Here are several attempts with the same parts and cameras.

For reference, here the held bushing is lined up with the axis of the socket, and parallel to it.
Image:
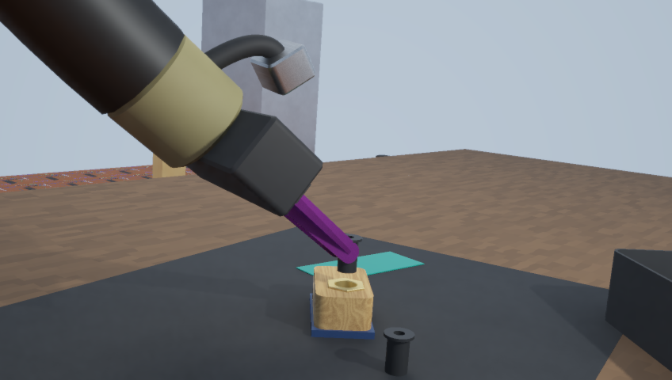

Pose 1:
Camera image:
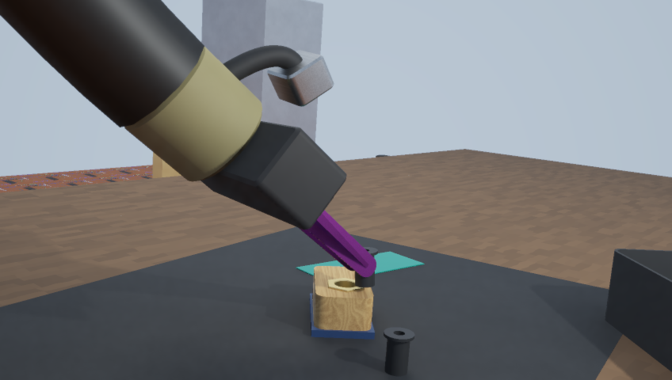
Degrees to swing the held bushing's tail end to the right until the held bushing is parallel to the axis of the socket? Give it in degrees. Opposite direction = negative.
+4.8
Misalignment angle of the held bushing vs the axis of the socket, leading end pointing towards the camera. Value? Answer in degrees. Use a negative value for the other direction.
0.0
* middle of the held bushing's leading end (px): (364, 284)
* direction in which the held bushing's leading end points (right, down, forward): [0.02, 0.99, 0.17]
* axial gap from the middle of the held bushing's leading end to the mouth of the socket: 4 mm

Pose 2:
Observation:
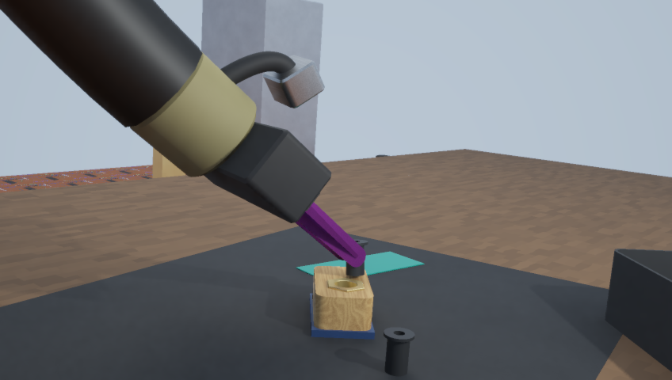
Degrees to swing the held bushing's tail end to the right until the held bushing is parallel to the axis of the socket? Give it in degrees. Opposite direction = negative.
+3.6
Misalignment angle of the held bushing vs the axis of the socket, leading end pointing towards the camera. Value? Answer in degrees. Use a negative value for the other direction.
+5.6
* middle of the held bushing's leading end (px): (355, 274)
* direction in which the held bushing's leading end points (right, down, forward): [0.00, 1.00, 0.08]
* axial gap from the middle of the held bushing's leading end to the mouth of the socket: 1 mm

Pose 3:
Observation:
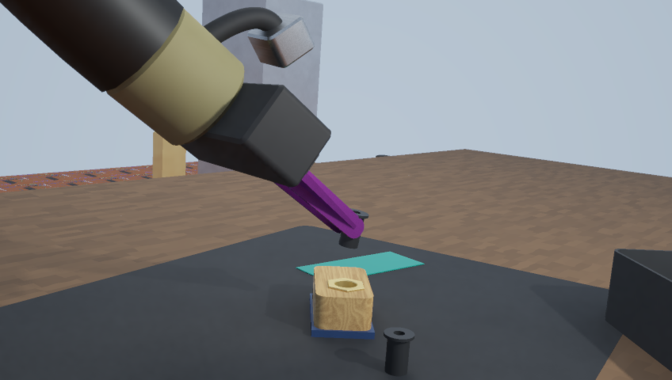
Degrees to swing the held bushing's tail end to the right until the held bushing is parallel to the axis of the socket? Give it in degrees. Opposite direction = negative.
-8.9
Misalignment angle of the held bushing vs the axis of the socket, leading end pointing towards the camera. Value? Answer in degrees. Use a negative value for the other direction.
-0.4
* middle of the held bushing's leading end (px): (348, 245)
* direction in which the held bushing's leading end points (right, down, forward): [-0.22, 0.96, 0.18]
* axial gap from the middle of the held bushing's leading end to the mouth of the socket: 30 mm

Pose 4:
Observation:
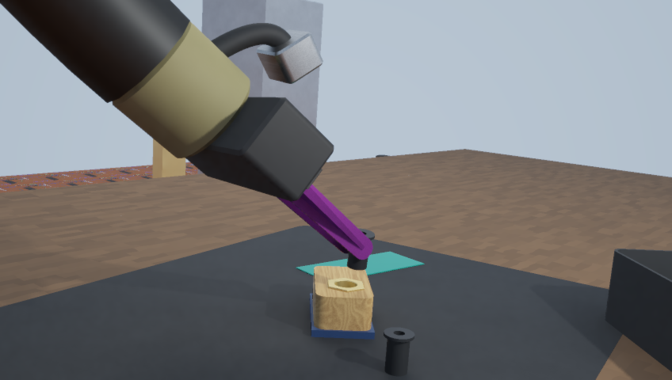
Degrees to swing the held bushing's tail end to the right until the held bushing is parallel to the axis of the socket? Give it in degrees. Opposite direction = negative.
-3.5
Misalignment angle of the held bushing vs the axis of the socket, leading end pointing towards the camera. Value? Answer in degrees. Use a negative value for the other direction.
-6.2
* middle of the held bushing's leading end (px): (356, 266)
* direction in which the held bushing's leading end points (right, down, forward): [-0.12, 0.95, 0.28]
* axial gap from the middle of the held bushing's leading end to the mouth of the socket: 17 mm

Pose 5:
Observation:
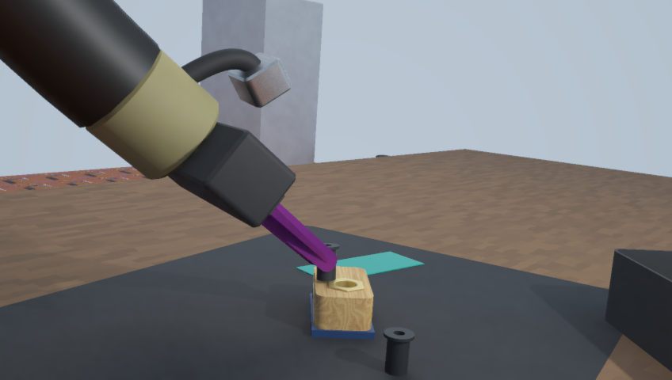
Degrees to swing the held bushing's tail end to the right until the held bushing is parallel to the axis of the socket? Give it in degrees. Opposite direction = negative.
+3.1
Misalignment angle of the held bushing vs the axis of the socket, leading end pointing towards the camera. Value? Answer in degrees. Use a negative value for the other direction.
+5.0
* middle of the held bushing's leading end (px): (326, 279)
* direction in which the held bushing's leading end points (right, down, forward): [-0.01, 1.00, 0.09]
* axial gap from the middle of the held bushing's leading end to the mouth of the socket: 1 mm

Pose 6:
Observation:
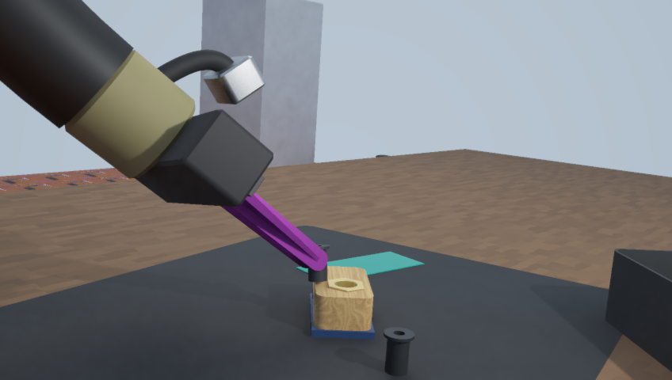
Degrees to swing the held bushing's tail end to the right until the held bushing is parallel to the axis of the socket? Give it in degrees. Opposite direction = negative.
+5.6
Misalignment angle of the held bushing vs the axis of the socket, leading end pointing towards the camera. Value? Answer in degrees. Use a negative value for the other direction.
+8.7
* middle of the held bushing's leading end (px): (318, 280)
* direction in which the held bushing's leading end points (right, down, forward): [0.03, 1.00, 0.02]
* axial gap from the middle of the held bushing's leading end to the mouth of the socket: 1 mm

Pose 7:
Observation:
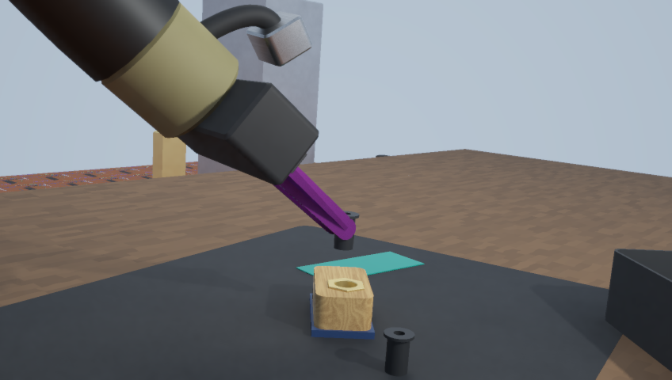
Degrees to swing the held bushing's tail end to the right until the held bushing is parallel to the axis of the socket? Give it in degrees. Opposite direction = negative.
-0.2
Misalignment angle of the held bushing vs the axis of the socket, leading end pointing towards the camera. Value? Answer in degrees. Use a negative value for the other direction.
+0.1
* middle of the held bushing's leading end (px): (343, 247)
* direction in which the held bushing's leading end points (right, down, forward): [-0.07, 0.98, 0.17]
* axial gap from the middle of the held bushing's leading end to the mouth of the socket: 29 mm
